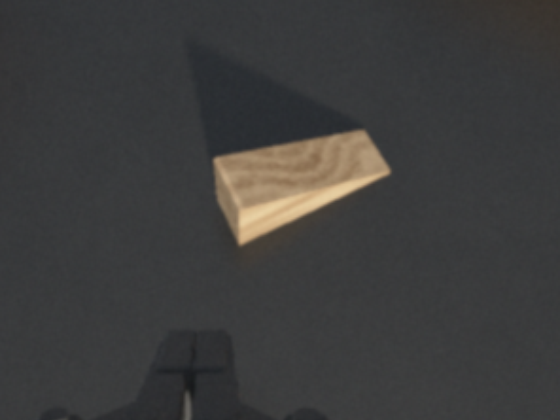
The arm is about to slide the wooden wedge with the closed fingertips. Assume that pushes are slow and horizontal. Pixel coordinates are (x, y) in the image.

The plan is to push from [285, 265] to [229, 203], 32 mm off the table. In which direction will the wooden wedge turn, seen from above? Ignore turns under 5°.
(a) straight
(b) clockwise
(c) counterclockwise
b
